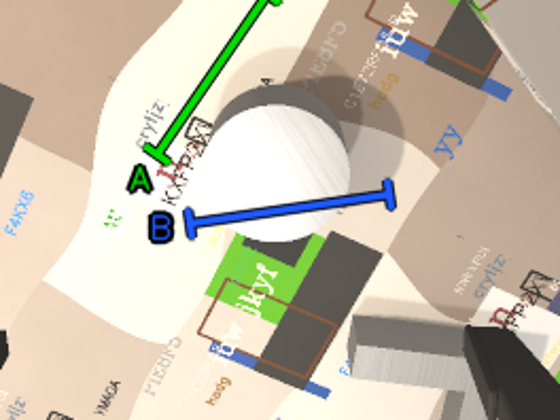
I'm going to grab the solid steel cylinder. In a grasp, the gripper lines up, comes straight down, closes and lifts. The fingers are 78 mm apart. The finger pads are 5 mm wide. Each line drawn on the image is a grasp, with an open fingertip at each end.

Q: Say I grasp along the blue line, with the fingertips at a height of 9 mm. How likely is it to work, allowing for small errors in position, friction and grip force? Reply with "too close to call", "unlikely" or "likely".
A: unlikely
